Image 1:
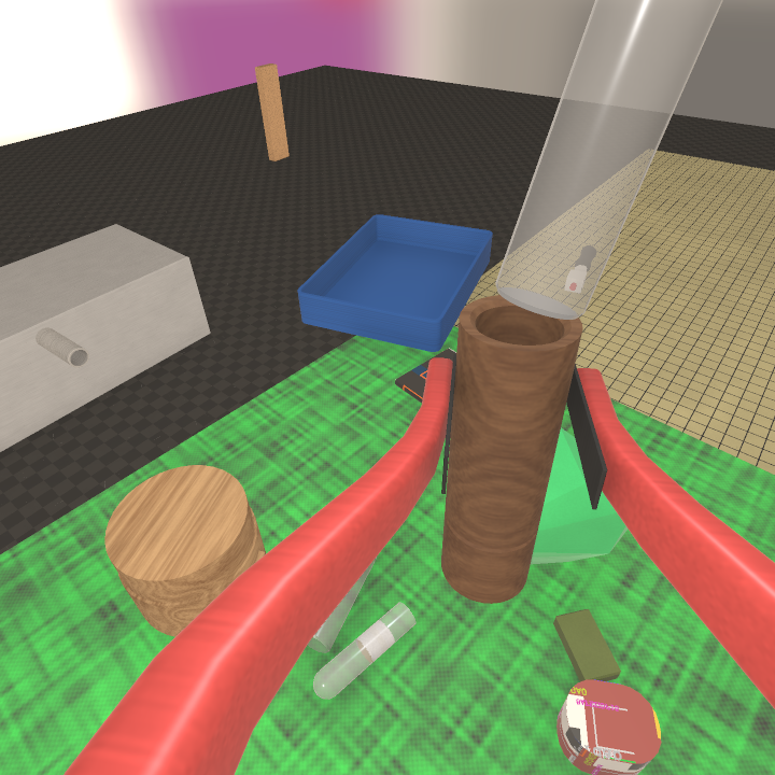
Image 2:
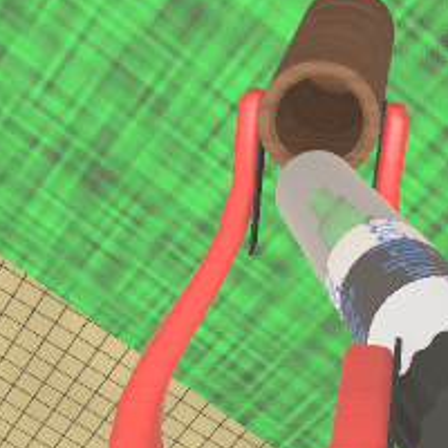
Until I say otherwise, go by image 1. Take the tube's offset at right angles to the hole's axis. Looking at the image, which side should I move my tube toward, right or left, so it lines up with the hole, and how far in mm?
Left, 2.4 mm
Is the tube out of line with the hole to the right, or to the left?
right
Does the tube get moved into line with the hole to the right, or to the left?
left
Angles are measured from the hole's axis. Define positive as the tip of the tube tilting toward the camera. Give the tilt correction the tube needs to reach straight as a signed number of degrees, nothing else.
-11
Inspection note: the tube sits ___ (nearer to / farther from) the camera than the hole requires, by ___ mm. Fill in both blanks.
Nearer to, 9.6 mm
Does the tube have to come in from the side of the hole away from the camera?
No
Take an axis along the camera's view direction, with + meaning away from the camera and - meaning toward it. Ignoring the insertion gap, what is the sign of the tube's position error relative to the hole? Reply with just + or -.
-
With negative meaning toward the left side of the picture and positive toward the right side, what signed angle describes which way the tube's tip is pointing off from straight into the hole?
-12°
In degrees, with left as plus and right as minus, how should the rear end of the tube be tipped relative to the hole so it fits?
+12°
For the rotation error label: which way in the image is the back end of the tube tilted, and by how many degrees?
Right, 12°
